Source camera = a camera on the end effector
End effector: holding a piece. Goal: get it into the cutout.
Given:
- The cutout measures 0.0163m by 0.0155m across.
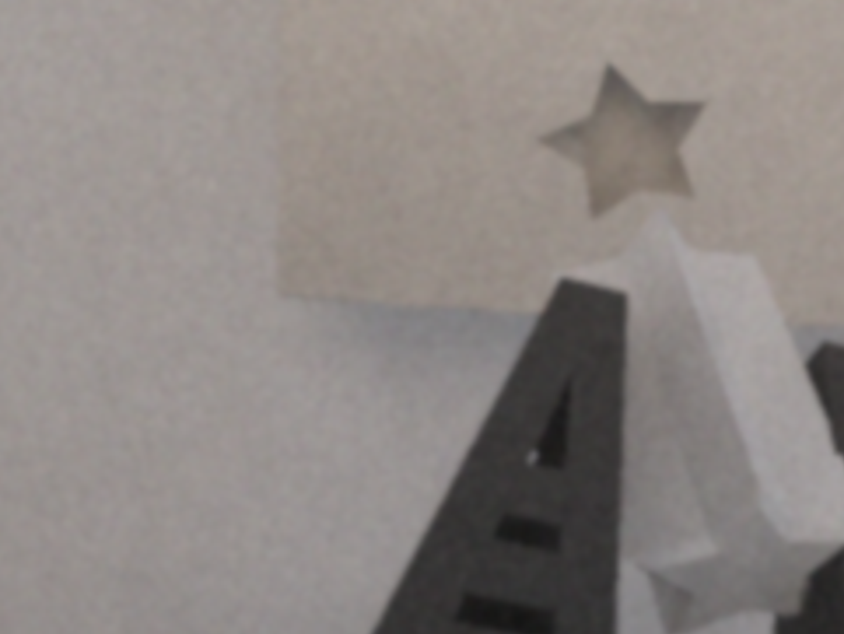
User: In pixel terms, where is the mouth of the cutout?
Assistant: [628, 145]

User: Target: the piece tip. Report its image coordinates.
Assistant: [651, 283]

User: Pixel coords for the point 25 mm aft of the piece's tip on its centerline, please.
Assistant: [736, 536]

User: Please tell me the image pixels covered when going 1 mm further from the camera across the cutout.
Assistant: 9.9

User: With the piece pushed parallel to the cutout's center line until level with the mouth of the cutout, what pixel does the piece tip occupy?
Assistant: [627, 145]

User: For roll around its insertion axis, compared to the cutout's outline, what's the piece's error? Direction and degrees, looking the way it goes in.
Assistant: Clockwise 13°

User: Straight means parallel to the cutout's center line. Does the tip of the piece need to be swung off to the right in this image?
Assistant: Yes.

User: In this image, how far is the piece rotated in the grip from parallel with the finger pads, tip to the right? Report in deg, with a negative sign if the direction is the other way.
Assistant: -10

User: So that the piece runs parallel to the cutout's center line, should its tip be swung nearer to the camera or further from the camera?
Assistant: Further

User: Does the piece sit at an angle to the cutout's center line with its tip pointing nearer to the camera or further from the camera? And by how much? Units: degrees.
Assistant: Nearer, 11°
